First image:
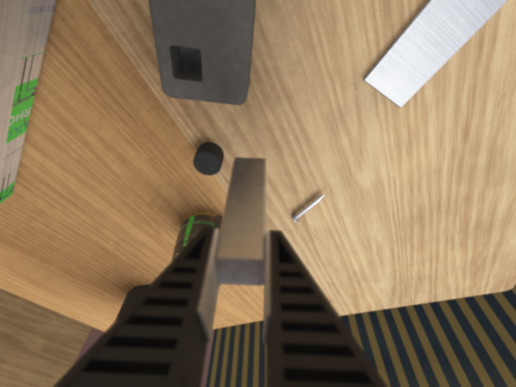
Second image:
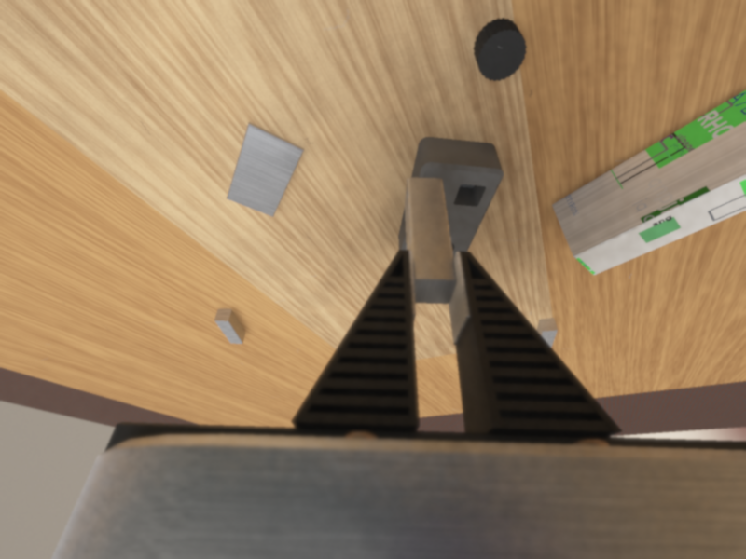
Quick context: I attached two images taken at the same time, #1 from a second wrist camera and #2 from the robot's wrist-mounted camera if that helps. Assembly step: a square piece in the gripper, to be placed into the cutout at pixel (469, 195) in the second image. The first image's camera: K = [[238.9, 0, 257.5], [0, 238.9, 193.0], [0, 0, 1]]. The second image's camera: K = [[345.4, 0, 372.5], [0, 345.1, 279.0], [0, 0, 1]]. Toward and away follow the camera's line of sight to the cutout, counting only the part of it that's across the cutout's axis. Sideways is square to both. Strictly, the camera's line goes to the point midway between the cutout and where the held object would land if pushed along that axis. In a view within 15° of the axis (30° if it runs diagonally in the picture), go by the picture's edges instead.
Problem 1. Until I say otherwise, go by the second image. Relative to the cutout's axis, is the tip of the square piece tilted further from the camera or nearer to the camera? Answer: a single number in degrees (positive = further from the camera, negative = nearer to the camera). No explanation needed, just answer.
0

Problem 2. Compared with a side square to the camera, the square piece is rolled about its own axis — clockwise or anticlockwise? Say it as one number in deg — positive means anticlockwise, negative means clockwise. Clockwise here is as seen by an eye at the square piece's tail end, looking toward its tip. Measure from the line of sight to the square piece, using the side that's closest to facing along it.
-11

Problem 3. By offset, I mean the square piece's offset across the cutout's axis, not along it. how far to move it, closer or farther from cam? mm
farther, 35 mm

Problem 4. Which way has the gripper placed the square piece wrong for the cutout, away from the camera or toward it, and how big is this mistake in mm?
Toward the camera, 35 mm.
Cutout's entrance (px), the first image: (186, 64)
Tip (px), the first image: (250, 171)
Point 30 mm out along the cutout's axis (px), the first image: (161, 88)
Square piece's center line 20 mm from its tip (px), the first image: (246, 209)
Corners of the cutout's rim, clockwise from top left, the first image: (169, 44), (201, 48), (202, 82), (173, 78)
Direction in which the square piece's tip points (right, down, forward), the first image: [0.03, -0.65, 0.76]
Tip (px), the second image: (422, 191)
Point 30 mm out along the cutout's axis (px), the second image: (479, 243)
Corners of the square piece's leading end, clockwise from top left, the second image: (407, 177), (442, 178), (437, 205), (404, 204)
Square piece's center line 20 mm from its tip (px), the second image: (426, 234)
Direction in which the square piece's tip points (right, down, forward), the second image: [0.03, -0.81, 0.59]
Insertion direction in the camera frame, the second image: [0.03, -0.81, 0.59]
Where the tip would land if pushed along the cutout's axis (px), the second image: (418, 139)
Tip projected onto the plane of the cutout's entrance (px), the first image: (253, 131)
